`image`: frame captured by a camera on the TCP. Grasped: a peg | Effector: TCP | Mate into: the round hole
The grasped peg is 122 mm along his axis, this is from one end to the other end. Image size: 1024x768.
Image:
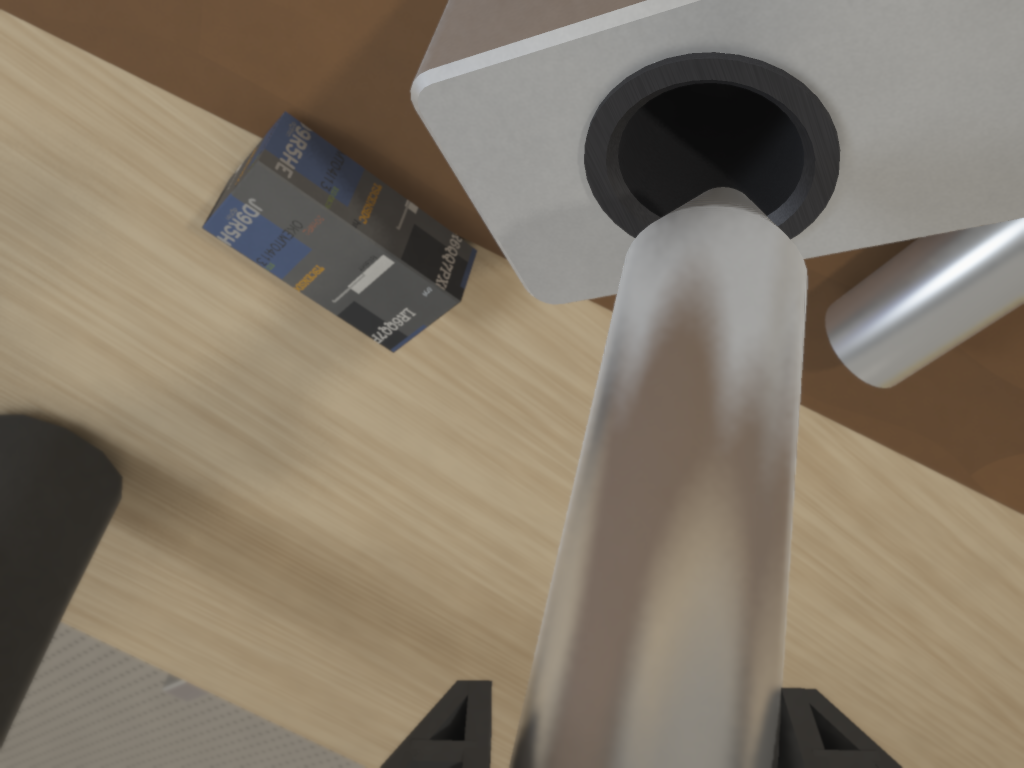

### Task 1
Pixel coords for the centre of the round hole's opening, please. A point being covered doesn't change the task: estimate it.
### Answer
(708, 168)
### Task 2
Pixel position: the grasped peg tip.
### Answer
(723, 210)
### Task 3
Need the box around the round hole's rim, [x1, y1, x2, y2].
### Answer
[616, 90, 802, 236]
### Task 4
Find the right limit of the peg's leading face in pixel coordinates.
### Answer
(752, 213)
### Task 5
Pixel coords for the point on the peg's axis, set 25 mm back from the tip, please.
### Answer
(708, 311)
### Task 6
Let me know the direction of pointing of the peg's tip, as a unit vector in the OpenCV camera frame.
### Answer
[0.22, -0.74, 0.64]
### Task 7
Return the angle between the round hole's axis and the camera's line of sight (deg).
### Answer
39
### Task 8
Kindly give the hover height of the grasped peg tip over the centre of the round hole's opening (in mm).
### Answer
15.7
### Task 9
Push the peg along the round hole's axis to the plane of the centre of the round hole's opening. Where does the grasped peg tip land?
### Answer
(730, 152)
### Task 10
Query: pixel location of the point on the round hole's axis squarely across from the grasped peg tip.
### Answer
(700, 225)
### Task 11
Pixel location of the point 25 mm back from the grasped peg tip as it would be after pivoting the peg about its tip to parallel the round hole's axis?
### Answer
(711, 316)
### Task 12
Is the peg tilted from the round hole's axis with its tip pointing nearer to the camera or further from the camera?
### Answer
Further
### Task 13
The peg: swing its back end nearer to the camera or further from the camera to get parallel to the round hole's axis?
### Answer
Further
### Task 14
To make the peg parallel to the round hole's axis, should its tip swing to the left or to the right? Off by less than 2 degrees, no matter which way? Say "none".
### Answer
none
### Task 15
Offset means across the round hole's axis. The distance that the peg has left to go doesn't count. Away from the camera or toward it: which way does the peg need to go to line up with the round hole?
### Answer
away
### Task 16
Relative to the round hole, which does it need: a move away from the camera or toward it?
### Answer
away
